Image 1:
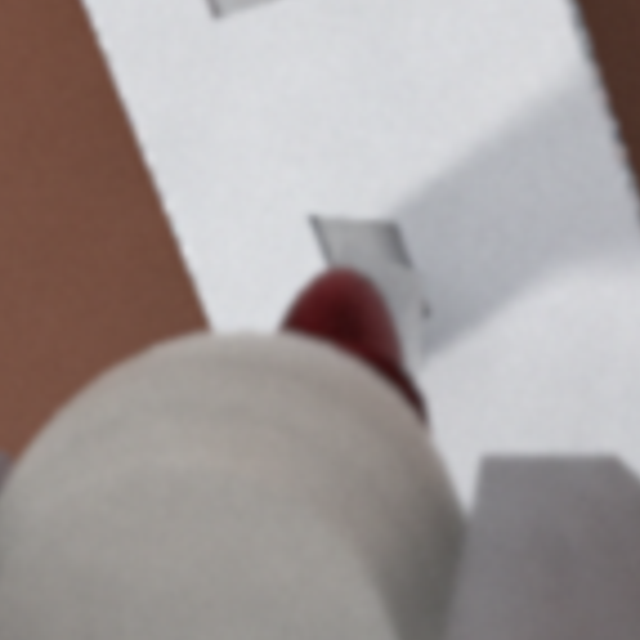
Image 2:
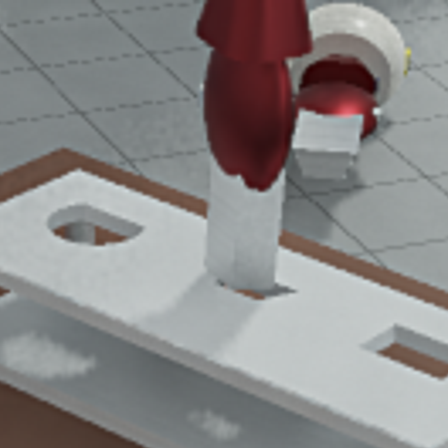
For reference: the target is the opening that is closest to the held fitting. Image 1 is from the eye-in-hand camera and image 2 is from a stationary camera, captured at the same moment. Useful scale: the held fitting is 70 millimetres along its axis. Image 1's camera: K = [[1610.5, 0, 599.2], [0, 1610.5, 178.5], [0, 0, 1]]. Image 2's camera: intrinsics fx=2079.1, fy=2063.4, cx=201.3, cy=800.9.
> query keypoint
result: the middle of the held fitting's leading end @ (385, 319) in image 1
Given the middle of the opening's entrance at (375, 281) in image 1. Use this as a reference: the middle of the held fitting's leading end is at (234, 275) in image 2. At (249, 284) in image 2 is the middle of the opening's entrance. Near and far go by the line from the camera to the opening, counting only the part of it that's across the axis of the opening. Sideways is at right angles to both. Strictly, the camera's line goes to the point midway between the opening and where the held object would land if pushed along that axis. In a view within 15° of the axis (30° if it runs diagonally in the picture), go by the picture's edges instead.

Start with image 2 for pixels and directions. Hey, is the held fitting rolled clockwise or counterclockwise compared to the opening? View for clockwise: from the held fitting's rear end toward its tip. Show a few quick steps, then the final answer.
Across its tip, its midline runs from (217, 279) to (250, 271)
Matched to the opening, that would run from (222, 281) to (245, 269)
So it's rolled about 19° clockwise
Answer: clockwise
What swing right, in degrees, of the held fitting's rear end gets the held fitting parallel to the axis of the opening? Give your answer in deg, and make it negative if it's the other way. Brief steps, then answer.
Tip at (234, 275)
30 mm back along its center line: (249, 98)
If it were straight, that would be at (242, 95)
The difference has a component of 6.5 px right
At about 6.49 px/mm, that's 6.5 / 6.49 = 1.0 mm
Its rear end leans asin(1.0 / 30) = 2° that way, so its tip points left
Answer: -2
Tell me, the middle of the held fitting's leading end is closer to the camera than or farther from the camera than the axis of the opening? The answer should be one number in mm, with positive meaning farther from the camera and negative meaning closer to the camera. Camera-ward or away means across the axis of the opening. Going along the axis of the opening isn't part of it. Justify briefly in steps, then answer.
Image 2: tip at (234, 275), opening at (249, 284)
Image 1: tip at (385, 319), opening at (375, 281)
Let g be the gap along the axis, d the offset away from image 2's camera, and s the offset to the right in image 2
s ≈ -2.6 mm
In image 2 it looks 1.4 mm out along the axis: 0.9 g + 0.44 d = 1.4
In image 1 it looks 2.7 mm out along the axis: 0.29 g + 0.94 d - 0.17 s = 2.7
Solving: g = 0.4 mm, d = 2.3 mm
Answer: +2.3
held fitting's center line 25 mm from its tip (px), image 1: (342, 405)
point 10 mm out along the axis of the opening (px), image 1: (360, 313)
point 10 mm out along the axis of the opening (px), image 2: (252, 227)
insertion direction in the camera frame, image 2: [-0.03, 0.76, 0.64]
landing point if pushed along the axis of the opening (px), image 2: (233, 277)
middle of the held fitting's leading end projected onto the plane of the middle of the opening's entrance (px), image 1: (386, 317)
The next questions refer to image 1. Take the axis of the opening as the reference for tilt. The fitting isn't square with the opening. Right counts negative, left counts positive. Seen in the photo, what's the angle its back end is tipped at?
2°
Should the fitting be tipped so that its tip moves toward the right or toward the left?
Its tip should move toward the left.
